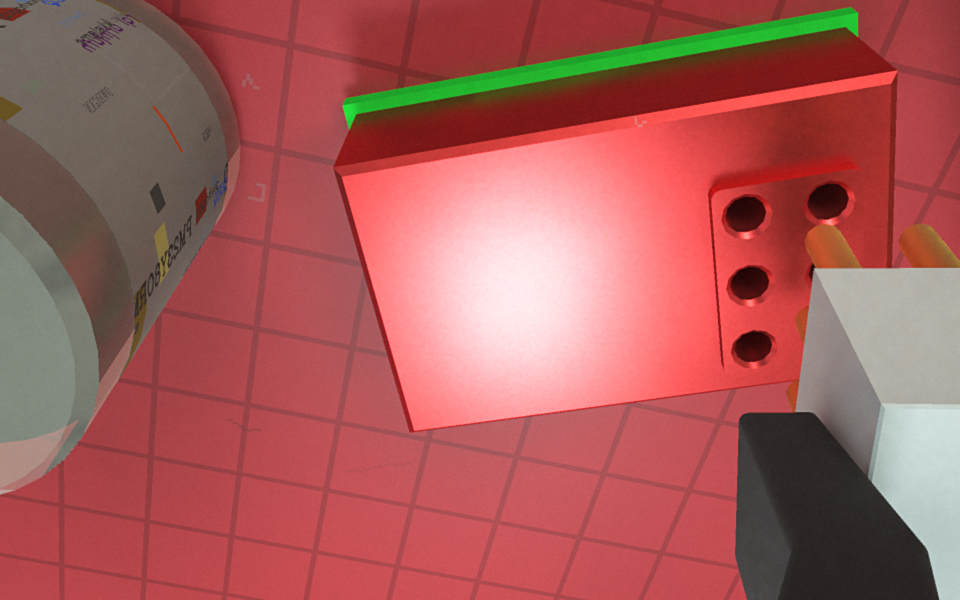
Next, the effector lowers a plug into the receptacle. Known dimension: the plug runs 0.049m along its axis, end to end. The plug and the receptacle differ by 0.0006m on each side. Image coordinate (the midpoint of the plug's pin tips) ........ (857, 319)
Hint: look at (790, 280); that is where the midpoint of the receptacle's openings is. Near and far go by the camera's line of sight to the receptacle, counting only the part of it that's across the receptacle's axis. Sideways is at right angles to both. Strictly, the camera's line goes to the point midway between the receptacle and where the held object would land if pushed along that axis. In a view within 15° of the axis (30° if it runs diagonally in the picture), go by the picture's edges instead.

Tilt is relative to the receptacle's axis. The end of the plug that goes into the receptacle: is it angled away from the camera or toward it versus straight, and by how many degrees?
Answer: Away from the camera, 4°
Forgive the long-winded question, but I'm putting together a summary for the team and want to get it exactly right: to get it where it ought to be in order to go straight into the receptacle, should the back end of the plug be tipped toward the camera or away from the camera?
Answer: Away
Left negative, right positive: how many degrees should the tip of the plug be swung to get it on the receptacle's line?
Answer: -2°
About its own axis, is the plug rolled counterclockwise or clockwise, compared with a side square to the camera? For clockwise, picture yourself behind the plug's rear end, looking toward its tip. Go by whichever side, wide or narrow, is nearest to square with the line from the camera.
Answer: Clockwise
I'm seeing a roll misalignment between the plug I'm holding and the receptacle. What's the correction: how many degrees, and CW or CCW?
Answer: 8° CCW
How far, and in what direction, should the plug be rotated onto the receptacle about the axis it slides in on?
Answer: 8 degrees counterclockwise
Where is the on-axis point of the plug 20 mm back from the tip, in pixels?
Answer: (900, 400)
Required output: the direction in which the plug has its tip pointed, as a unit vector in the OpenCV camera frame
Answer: [0.09, -0.47, 0.88]
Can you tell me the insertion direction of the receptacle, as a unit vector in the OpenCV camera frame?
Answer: [0.03, -0.50, 0.86]
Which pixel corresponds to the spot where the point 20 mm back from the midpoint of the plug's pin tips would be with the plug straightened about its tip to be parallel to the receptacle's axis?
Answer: (909, 406)
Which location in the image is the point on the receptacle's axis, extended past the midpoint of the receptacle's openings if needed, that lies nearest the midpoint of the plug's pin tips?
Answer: (819, 336)
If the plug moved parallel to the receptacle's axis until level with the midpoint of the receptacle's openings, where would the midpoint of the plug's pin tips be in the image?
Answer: (824, 264)
